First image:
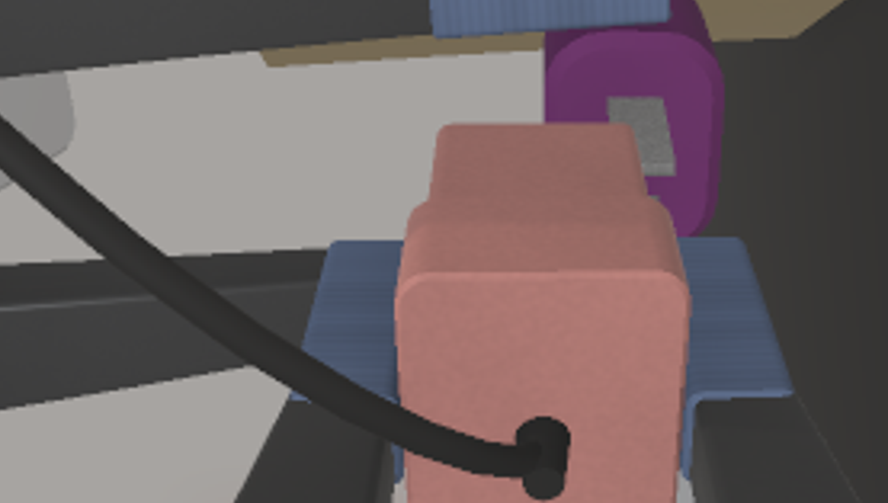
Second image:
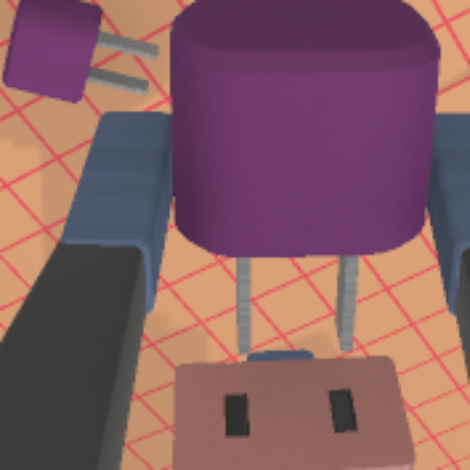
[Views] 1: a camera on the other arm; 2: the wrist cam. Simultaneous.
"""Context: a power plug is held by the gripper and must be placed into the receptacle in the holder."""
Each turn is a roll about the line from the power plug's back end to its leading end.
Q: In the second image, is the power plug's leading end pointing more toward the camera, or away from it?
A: Away
